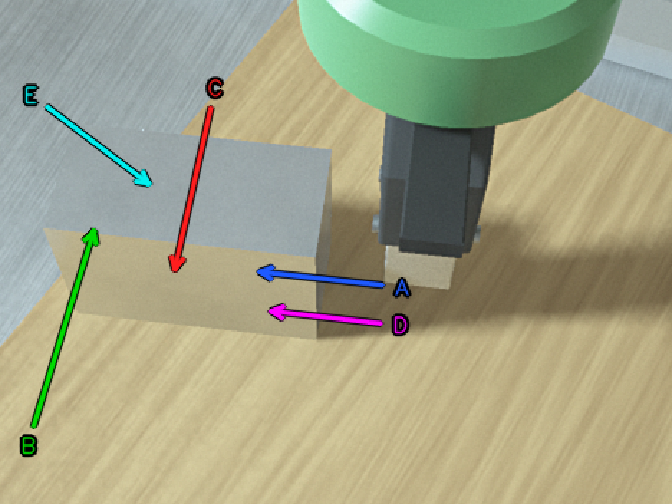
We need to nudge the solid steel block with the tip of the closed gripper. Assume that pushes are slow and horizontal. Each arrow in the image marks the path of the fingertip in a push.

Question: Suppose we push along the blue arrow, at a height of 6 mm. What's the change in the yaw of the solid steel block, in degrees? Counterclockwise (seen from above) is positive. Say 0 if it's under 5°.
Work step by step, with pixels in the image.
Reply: The push goes from [382, 285] to [260, 271].
In the image, it goes mostly left.
The center of mass is at [198, 235]. Projected to the push's height, it's at [204, 266].
The push's line passes through the center of mass.
Pushing left, through the center of mass, slides it with almost no turn.
Answer: 0
